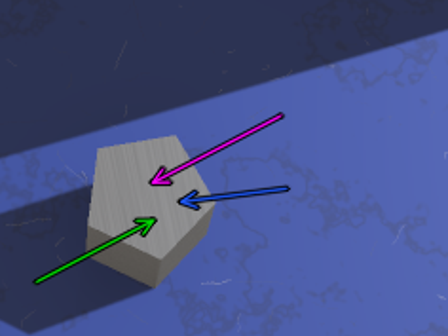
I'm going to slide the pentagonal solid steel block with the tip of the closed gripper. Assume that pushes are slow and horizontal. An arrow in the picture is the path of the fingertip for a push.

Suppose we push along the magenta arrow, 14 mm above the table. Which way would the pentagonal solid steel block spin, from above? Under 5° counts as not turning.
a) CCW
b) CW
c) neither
a
